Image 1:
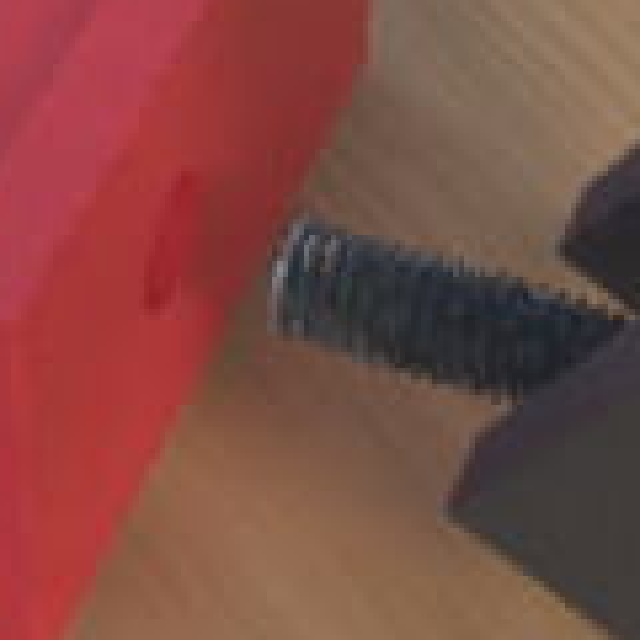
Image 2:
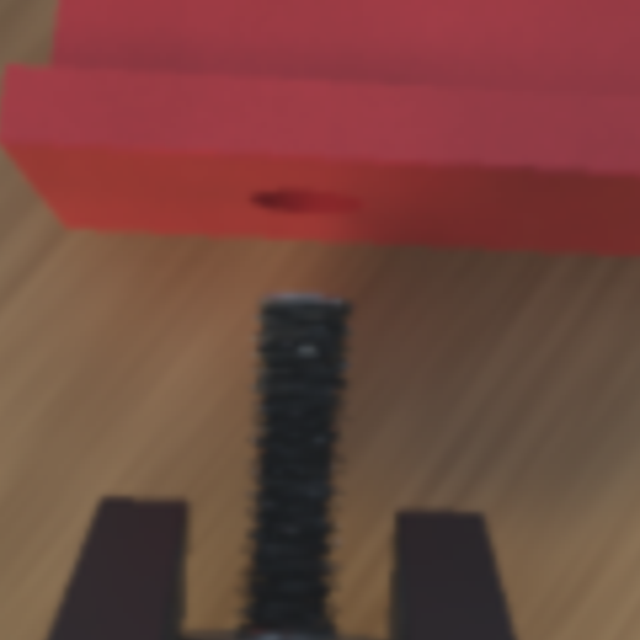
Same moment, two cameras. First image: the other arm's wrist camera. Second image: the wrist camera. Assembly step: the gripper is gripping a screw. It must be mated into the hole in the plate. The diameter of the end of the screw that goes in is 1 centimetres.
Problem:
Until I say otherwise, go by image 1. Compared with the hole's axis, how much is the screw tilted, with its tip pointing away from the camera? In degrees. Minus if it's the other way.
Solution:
0
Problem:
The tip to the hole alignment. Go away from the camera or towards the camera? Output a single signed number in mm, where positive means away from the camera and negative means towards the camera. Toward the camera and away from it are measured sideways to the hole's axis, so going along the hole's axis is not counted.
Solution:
0
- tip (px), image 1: (288, 274)
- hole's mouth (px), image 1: (172, 241)
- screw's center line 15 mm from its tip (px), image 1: (474, 330)
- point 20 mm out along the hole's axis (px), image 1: (419, 313)
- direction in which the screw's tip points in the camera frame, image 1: [-0.94, -0.28, 0.17]
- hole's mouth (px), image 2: (307, 202)
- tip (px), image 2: (305, 299)
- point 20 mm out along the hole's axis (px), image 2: (295, 415)
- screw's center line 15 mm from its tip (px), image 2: (295, 464)
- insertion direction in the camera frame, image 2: [0.04, -0.93, 0.37]
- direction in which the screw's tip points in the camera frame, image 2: [0.04, -0.93, 0.36]
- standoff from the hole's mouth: 9 mm
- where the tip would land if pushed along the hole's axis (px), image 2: (310, 203)
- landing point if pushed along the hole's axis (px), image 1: (173, 241)
